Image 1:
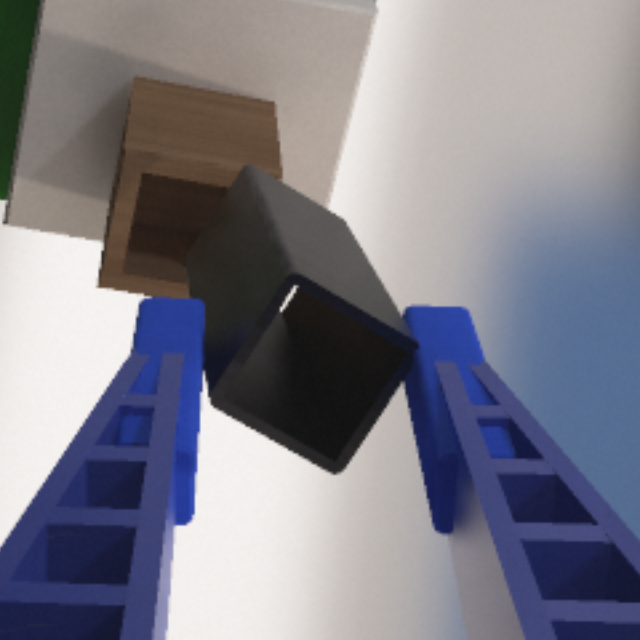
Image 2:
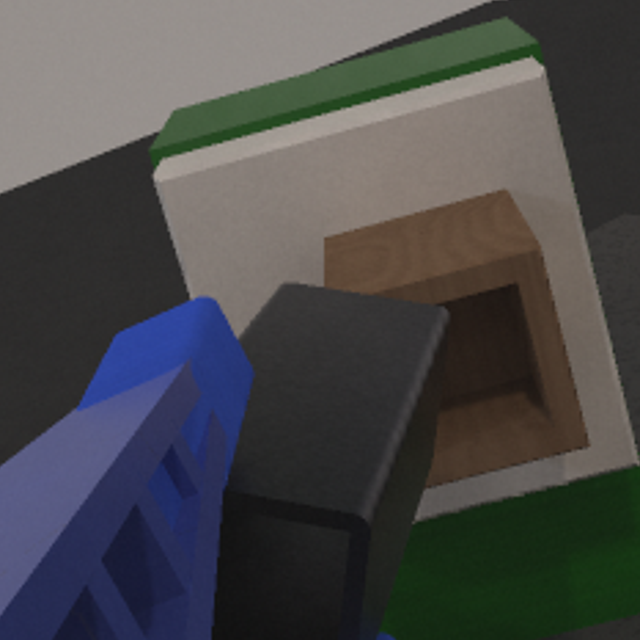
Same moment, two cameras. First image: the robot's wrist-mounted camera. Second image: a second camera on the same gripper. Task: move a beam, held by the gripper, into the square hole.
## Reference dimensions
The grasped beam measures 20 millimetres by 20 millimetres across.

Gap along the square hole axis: 20.7 mm
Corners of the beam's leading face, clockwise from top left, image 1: (246, 160), (350, 222), (284, 324), (180, 264)
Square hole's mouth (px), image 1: (188, 233)
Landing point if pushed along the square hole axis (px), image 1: (261, 186)
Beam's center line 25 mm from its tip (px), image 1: (286, 297)
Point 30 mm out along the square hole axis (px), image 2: (485, 470)
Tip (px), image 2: (354, 377)
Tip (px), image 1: (265, 243)
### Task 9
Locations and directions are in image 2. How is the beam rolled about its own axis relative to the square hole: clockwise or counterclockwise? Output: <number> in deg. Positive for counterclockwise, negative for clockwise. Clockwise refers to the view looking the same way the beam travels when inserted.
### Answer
-21.3
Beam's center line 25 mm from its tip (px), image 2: (308, 466)
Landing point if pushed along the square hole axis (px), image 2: (350, 321)
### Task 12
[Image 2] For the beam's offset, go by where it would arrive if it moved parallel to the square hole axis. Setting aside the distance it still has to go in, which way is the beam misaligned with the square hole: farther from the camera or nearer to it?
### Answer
Nearer
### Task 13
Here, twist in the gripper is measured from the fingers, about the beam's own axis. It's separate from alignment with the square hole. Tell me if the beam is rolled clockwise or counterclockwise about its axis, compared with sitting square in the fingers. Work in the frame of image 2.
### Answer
Clockwise
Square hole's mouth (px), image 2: (459, 376)
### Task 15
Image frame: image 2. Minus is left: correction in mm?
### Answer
12.4 mm
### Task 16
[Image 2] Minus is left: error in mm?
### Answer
-12.4 mm
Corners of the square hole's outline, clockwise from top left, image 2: (362, 323), (517, 282), (554, 428), (403, 467)
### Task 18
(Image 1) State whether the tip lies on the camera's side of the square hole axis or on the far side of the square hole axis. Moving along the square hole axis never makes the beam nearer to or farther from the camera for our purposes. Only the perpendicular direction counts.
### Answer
Camera's side
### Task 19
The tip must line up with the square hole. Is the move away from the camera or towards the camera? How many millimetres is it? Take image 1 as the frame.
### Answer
9.0 mm away
